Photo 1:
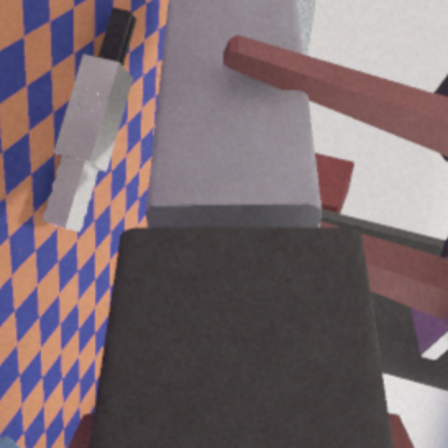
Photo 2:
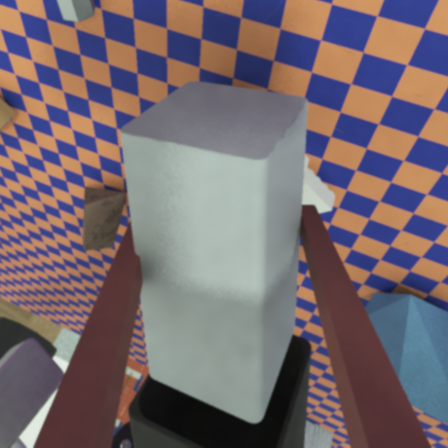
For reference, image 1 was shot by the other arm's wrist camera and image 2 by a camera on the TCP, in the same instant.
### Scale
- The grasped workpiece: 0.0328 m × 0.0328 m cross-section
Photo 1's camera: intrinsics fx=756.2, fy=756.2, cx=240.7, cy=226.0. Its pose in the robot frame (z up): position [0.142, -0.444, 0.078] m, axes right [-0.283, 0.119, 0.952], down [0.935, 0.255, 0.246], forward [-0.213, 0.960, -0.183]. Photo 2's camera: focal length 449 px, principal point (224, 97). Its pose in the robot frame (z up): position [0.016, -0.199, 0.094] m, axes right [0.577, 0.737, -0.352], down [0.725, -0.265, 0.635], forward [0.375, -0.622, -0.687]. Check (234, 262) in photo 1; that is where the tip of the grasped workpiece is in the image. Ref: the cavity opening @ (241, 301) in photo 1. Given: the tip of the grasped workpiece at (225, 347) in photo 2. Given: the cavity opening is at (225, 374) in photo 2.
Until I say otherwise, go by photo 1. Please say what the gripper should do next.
It's lined up and straight, so push it straight in.
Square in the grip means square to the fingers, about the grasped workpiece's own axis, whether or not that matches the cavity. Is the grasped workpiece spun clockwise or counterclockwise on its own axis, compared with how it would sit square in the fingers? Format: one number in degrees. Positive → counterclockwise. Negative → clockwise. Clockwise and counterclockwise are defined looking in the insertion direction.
-25
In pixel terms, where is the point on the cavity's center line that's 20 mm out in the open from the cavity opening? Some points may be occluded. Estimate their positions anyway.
(241, 224)
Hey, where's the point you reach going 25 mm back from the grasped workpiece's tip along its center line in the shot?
(233, 176)
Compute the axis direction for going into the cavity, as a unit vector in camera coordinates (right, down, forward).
[0.00, 0.73, -0.68]
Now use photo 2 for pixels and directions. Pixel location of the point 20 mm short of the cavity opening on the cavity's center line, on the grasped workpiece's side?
(223, 325)
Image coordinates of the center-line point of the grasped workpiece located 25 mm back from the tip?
(224, 280)
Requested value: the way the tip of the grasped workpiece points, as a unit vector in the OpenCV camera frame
[0.02, 0.92, 0.39]
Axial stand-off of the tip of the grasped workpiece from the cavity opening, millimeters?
9 mm
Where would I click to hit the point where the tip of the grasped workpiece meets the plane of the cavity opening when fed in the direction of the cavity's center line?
(226, 369)
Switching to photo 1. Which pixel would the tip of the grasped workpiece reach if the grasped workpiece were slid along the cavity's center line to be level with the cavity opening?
(233, 300)
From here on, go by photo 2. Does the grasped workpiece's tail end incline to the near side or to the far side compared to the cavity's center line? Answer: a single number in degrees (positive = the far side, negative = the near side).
+1
